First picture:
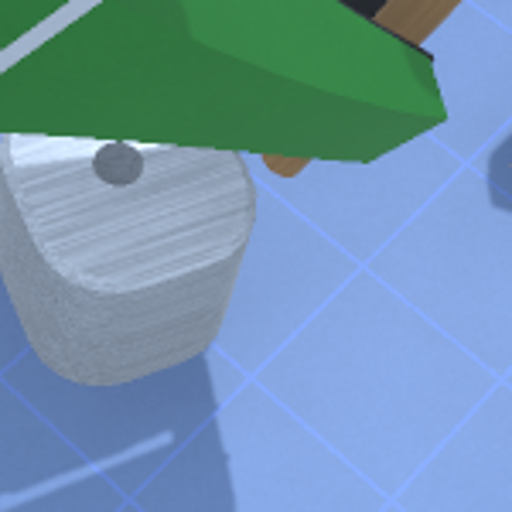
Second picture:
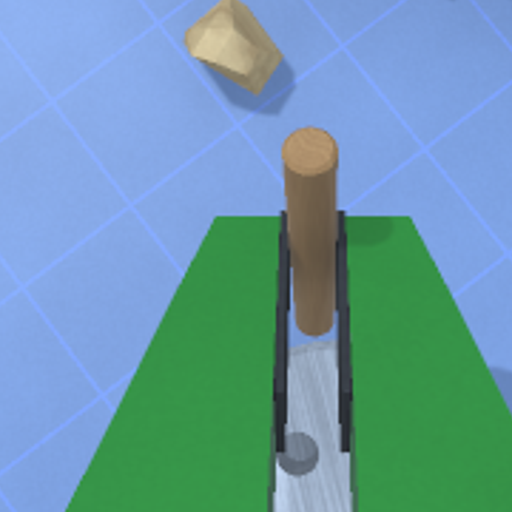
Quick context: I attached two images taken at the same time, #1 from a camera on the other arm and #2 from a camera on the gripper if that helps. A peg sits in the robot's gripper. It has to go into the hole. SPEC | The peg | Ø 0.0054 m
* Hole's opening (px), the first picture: [118, 163]
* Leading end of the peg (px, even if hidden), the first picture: [279, 159]
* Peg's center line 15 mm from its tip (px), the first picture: [347, 84]
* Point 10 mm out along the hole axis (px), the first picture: [125, 116]
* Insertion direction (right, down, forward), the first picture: [-0.03, 0.49, 0.87]
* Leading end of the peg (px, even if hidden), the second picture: [314, 319]
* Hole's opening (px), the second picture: [297, 454]
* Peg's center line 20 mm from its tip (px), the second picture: [313, 254]
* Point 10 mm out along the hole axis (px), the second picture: [296, 462]
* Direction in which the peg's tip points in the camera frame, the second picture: [0.01, 0.43, 0.90]
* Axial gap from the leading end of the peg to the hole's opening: 1 mm
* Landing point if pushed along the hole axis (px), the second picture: [314, 319]
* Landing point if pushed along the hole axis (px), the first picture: [277, 165]

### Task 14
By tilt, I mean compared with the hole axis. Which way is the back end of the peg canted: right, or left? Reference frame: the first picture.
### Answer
It's canted right.

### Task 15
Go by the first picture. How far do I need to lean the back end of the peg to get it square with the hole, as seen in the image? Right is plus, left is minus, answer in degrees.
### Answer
-18°

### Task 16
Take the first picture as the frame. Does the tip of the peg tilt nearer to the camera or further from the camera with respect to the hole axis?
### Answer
Nearer

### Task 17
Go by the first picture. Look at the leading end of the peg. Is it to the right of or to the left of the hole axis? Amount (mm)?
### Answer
18 mm right

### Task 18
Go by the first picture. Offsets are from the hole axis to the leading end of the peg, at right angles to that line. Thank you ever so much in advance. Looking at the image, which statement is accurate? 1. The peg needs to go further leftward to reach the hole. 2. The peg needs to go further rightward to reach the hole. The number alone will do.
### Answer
1

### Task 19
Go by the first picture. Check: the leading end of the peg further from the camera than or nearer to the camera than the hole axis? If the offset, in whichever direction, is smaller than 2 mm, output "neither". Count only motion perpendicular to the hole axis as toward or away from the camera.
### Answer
Further
